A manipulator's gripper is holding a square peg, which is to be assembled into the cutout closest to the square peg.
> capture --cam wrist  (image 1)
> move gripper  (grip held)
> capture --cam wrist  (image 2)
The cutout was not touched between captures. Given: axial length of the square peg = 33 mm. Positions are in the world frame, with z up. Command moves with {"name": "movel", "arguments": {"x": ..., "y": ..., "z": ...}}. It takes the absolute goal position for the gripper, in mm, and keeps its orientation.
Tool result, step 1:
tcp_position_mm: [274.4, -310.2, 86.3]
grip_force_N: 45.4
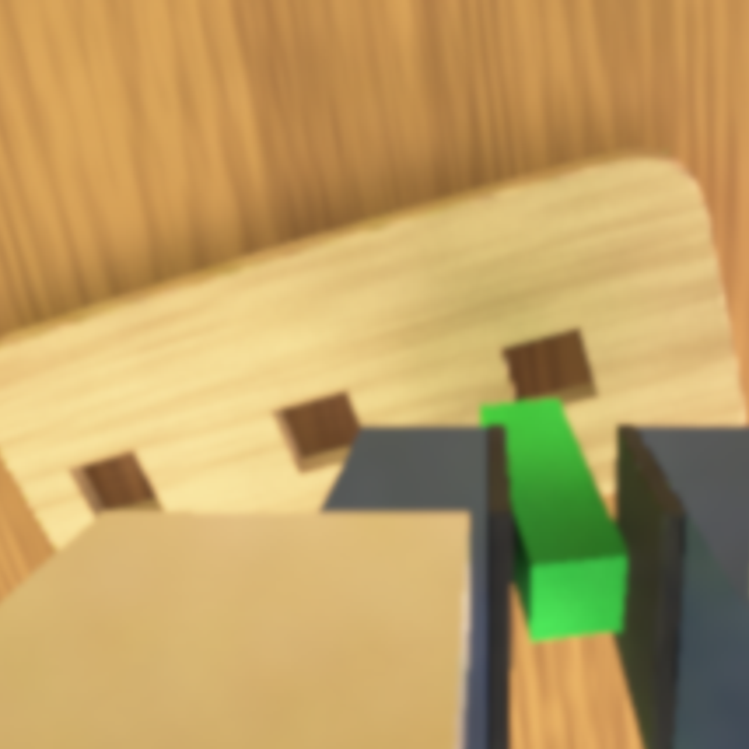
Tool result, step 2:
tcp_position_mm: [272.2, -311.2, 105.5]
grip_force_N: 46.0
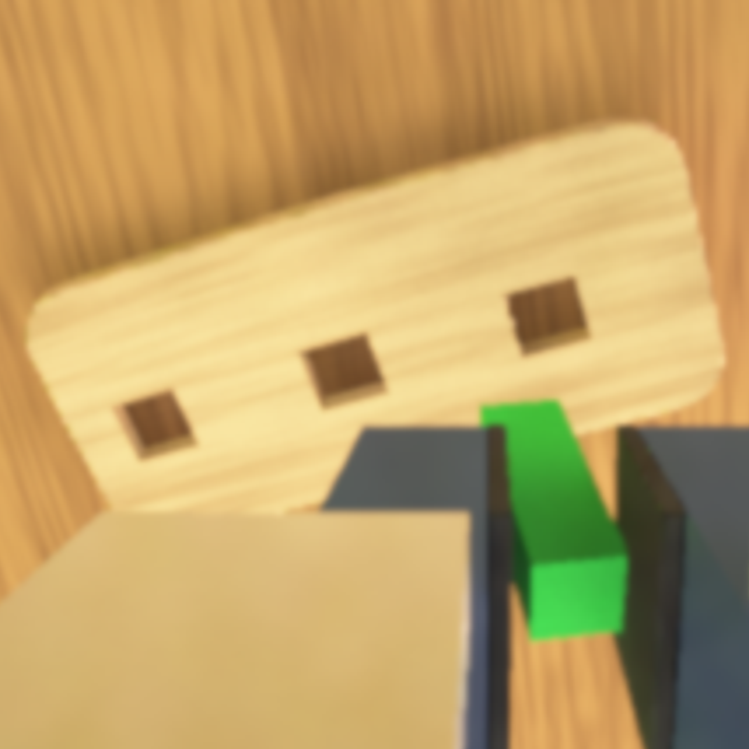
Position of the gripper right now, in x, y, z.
[272.2, -311.2, 105.5]
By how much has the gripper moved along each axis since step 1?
[-2.2, -1.0, 19.2]
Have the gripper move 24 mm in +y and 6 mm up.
{"name": "movel", "arguments": {"x": 272.2, "y": -287.2, "z": 111.5}}
